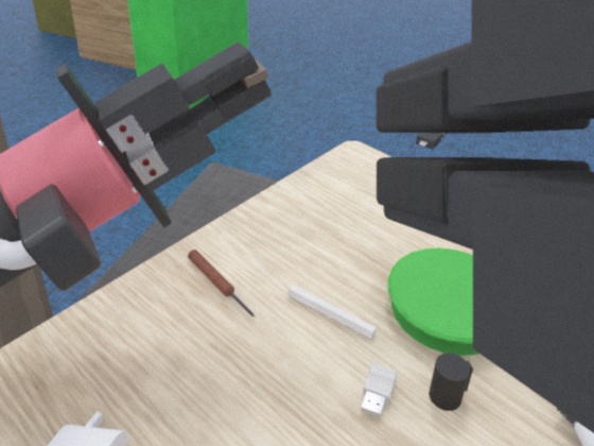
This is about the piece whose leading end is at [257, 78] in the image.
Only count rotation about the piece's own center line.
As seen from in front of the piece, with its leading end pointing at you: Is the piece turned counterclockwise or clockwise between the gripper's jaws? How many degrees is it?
clockwise, 6°
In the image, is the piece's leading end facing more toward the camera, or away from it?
toward
